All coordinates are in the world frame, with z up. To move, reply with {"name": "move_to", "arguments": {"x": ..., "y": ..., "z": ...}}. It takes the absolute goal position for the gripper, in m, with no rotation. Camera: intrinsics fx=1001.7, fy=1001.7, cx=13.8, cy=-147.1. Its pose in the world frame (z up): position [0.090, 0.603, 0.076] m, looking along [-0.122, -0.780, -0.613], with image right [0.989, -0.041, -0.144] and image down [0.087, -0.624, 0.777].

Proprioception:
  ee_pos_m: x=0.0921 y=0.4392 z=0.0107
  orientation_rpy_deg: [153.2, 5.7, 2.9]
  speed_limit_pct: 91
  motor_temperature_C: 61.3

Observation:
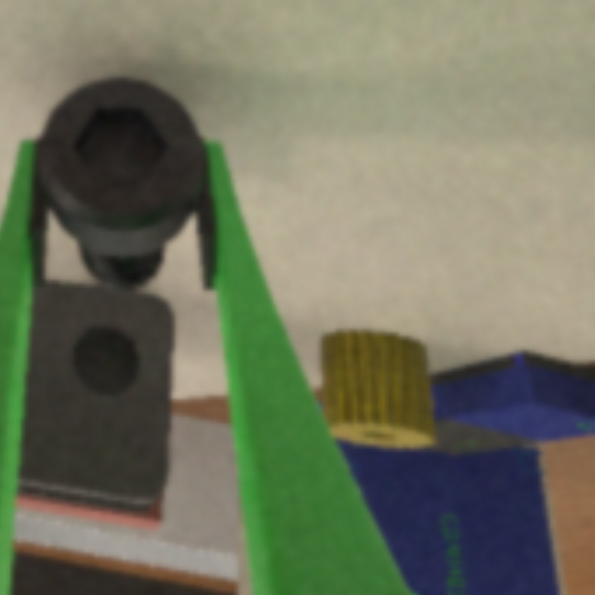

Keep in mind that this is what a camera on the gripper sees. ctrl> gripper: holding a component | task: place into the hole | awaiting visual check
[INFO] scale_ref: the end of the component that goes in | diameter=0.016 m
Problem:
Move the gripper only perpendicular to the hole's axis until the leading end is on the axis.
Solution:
{"name": "move_to", "arguments": {"x": 0.0920, "y": 0.4392, "z": 0.0109}}

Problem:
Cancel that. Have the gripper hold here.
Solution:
{"name": "move_to", "arguments": {"x": 0.0921, "y": 0.4392, "z": 0.0107}}
